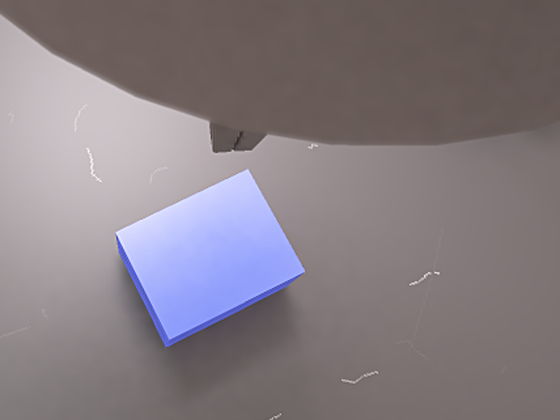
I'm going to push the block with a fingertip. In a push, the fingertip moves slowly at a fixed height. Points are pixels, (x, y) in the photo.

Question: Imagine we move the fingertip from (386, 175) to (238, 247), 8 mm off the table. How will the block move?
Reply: It slides along with almost no turn.
